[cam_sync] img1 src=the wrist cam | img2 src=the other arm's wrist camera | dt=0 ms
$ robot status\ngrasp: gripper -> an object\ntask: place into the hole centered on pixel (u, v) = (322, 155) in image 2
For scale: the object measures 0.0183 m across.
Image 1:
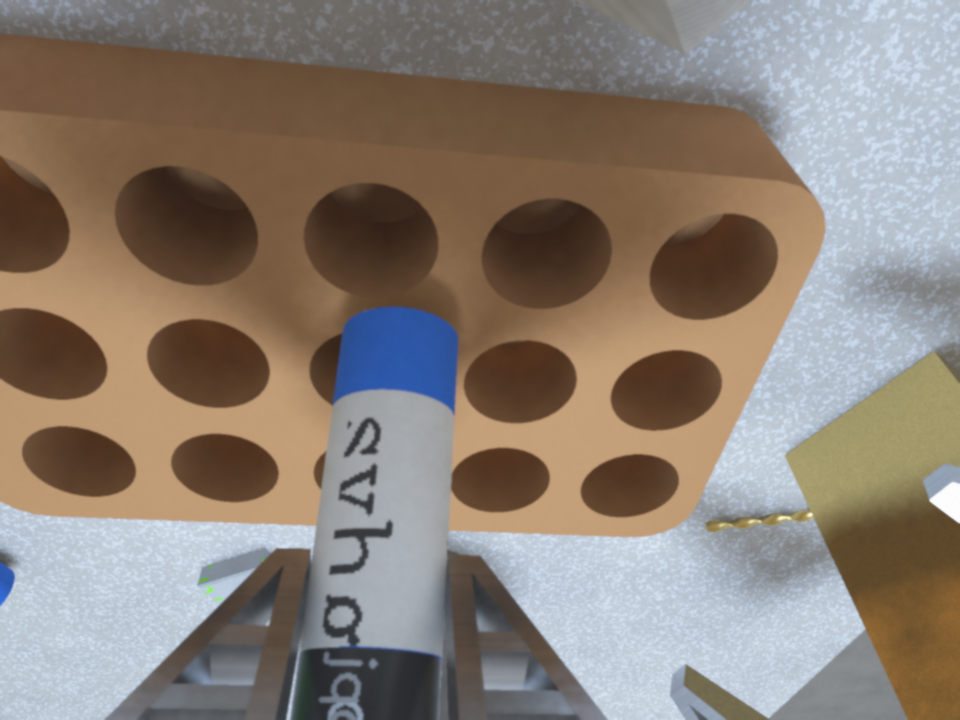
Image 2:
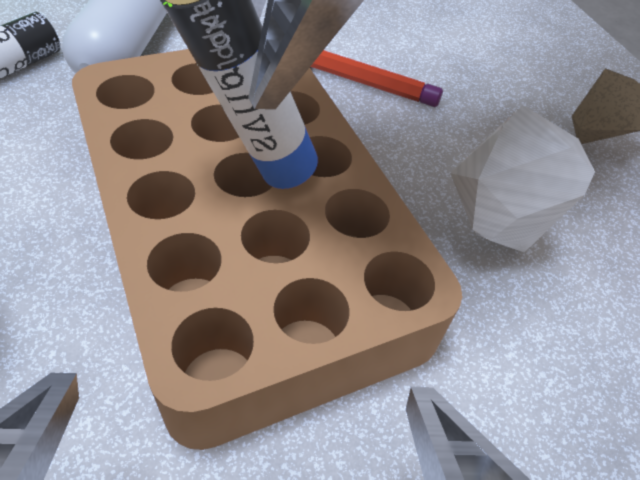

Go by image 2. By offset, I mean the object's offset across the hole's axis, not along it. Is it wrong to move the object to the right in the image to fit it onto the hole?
No

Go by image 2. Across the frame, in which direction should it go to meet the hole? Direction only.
right

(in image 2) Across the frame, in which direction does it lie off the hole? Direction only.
left

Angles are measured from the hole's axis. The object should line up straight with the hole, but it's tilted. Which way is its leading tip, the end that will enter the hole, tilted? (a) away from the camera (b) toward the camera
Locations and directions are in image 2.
a

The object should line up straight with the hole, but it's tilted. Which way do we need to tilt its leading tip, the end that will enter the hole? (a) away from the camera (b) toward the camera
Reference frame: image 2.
b

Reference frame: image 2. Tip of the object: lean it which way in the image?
Left

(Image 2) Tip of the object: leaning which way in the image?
Right

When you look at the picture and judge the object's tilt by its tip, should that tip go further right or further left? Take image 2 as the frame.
The tip should go further left.

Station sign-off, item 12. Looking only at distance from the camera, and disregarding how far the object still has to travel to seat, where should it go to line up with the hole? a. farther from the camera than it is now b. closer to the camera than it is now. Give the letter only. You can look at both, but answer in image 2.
a

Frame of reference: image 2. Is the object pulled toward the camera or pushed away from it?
pulled

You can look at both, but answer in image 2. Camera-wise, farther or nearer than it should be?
Nearer
